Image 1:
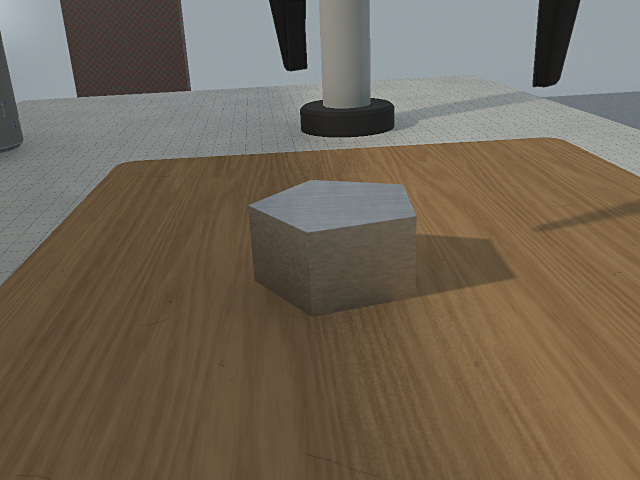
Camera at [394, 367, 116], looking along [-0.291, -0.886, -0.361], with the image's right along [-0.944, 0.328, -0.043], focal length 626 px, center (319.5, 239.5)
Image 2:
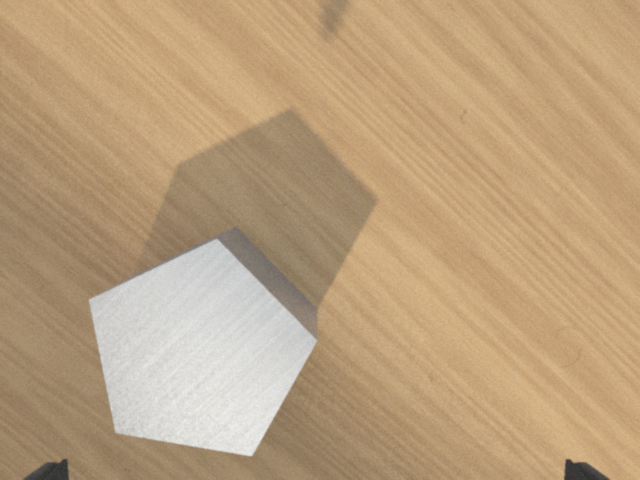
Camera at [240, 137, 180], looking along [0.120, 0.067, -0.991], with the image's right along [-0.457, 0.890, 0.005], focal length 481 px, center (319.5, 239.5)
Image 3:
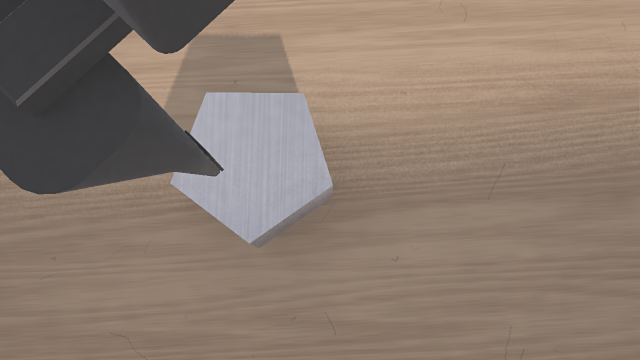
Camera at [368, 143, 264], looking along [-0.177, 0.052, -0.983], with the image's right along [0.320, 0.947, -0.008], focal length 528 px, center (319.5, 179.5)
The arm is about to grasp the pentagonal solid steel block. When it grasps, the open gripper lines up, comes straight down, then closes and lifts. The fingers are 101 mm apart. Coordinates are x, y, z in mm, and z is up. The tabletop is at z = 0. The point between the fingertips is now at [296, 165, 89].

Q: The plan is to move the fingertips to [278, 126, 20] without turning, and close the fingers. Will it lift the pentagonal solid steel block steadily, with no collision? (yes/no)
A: no

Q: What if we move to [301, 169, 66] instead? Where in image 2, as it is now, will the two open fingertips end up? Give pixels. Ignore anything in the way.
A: [121, 446] and [519, 446]

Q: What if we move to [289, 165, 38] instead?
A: [163, 357] and [489, 357]
